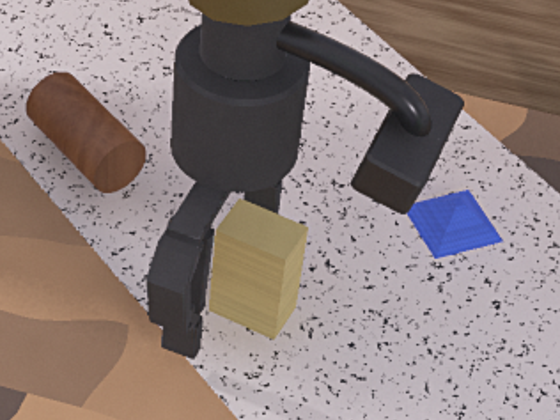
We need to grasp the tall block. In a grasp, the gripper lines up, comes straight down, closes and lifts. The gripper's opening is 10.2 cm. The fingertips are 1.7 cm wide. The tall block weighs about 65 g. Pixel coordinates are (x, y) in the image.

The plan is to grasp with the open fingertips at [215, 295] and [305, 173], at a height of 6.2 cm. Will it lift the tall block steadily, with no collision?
Yes
